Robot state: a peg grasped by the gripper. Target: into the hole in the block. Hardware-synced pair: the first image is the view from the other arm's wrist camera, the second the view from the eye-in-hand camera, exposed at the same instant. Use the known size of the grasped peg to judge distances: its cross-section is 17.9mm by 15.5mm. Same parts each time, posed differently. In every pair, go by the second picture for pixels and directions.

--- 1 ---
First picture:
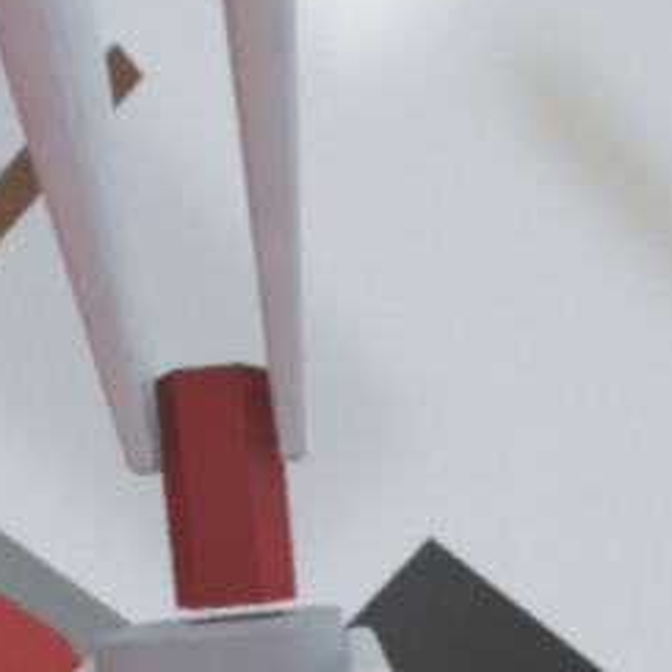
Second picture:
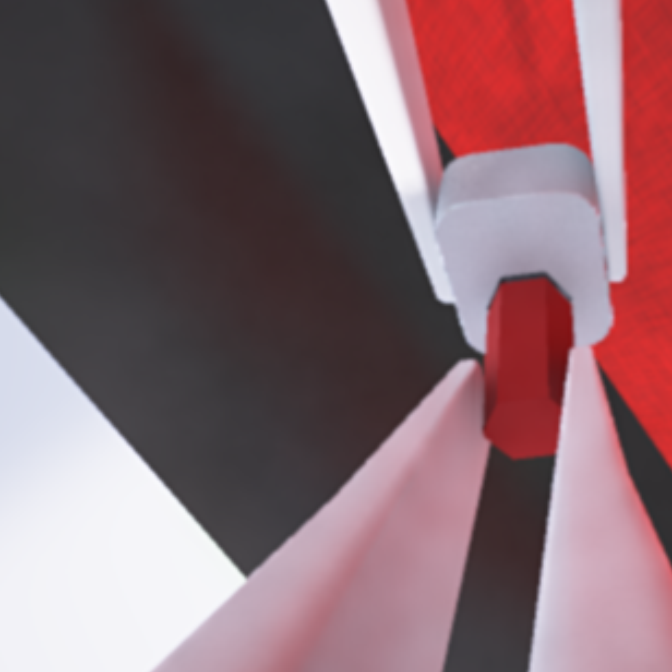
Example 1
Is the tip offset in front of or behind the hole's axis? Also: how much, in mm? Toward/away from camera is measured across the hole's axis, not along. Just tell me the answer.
0.0 mm
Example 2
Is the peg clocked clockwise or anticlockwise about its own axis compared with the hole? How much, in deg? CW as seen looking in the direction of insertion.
0.0°
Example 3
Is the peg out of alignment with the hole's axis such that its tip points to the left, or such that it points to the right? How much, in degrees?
0.0°
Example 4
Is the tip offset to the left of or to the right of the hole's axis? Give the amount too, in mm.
0.0 mm
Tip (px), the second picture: [529, 309]

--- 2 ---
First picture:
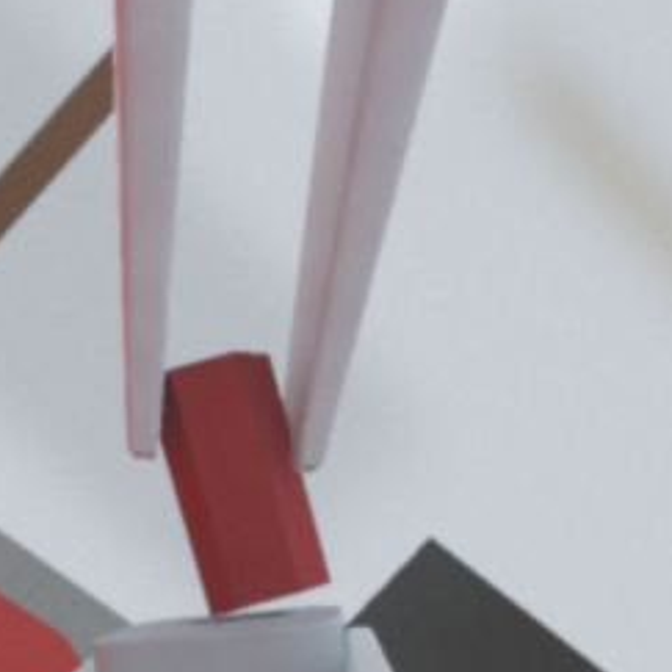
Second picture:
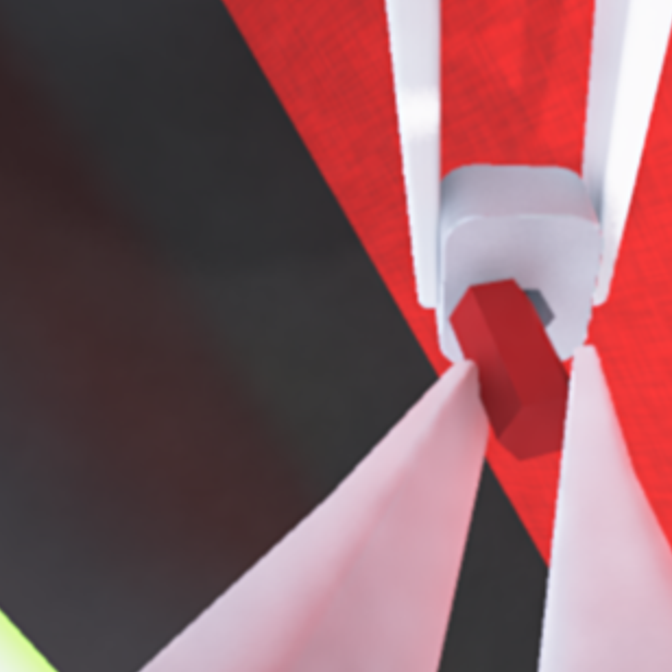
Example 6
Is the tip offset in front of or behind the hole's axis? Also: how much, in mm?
In front, 5.4 mm
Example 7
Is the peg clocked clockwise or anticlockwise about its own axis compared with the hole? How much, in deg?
Anticlockwise, 2.6°
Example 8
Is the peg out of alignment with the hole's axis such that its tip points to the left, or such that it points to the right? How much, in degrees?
Left, 9.9°
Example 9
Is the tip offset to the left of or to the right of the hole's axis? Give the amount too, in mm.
Left, 4.4 mm
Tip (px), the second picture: [491, 310]

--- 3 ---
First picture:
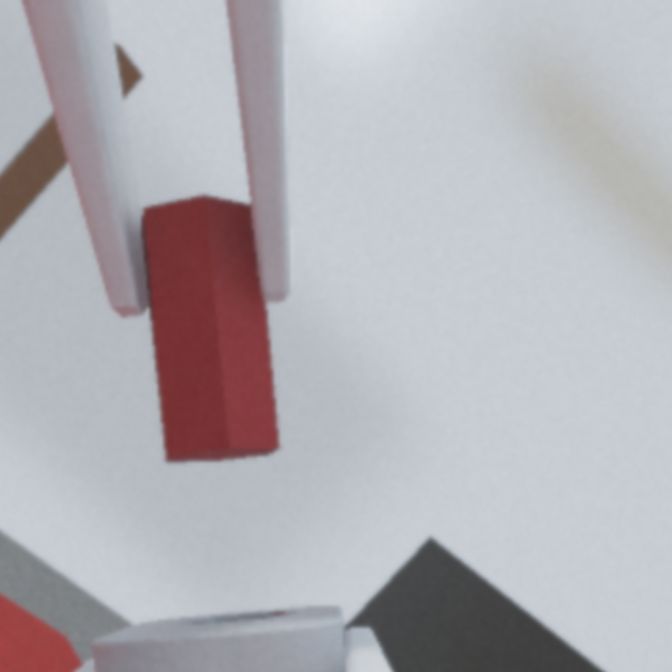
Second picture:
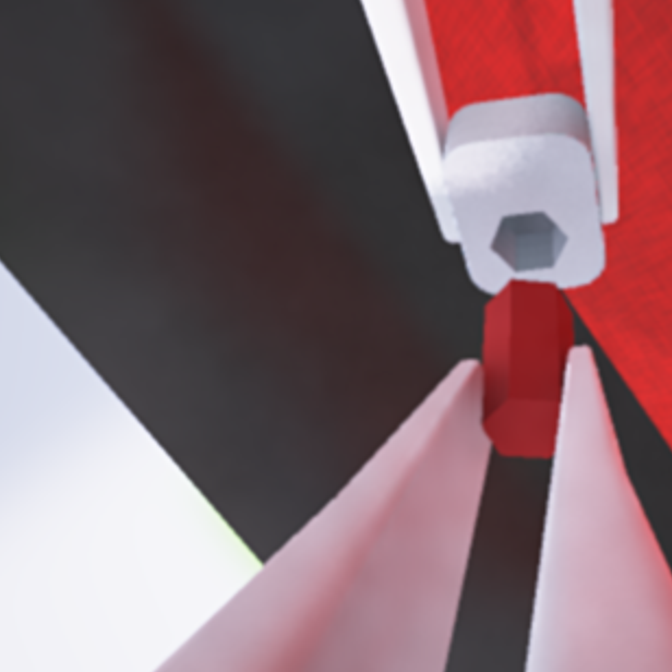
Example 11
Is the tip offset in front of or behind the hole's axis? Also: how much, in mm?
0.0 mm
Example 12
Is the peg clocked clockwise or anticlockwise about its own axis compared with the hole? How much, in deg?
Clockwise, 15.9°
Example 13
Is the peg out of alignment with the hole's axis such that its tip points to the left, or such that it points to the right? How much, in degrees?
0.0°
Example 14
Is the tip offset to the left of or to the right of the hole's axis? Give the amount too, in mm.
0.0 mm
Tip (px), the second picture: [529, 309]

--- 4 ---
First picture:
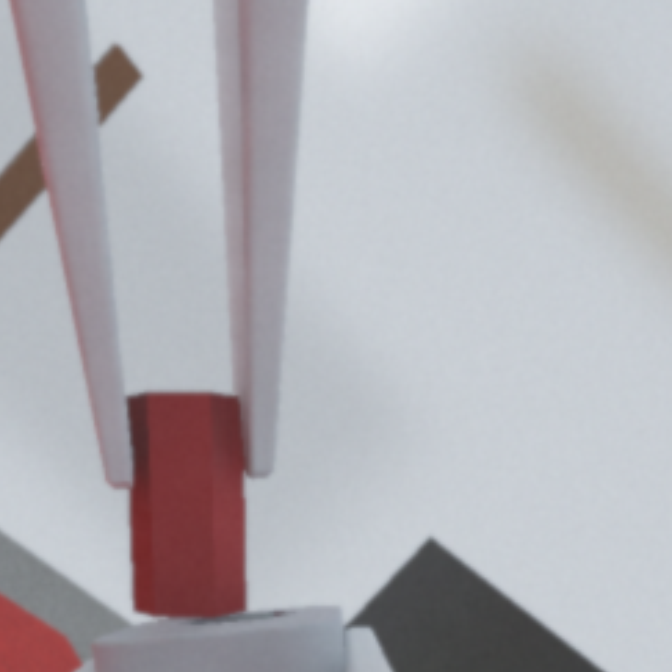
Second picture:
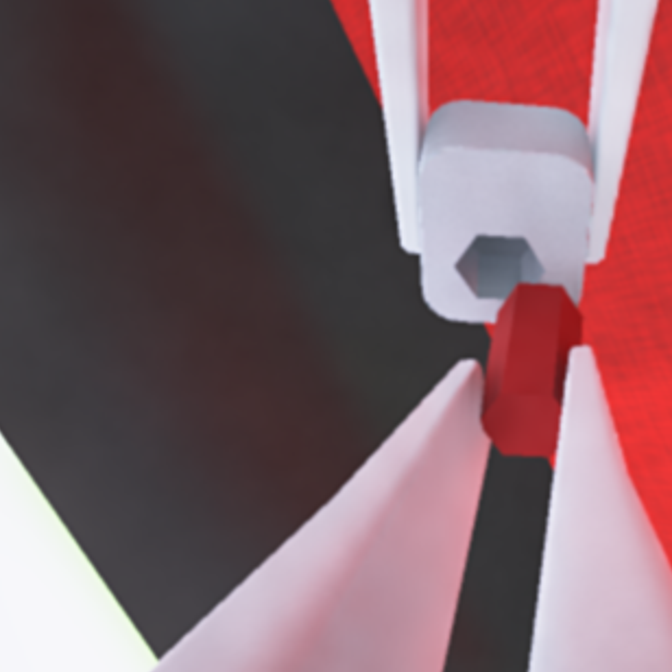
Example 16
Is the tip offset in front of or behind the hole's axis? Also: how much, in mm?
Behind, 10.9 mm
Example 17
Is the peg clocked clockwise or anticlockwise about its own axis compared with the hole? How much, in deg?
Anticlockwise, 3.6°
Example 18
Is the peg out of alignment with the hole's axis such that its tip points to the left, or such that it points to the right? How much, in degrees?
Right, 4.9°
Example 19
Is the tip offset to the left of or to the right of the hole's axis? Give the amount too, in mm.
Right, 8.2 mm
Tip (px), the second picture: [540, 314]
